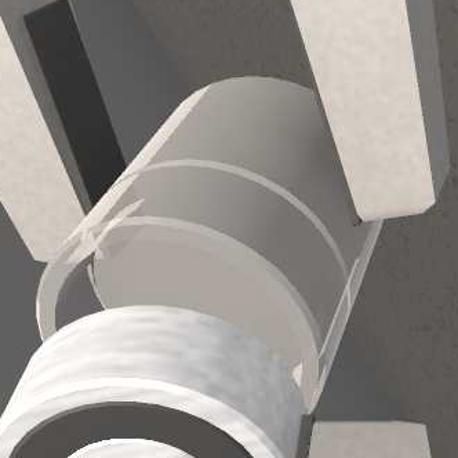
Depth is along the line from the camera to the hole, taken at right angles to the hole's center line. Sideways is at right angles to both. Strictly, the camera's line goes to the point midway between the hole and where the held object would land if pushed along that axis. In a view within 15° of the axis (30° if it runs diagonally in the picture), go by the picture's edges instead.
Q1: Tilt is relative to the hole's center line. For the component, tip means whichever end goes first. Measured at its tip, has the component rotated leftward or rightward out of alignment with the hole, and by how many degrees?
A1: Leftward, 8°
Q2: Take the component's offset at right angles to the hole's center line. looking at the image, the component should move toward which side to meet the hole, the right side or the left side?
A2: the left side
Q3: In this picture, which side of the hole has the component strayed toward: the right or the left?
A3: It has strayed toward the right.
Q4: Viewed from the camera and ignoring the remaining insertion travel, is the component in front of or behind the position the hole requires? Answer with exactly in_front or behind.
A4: in_front
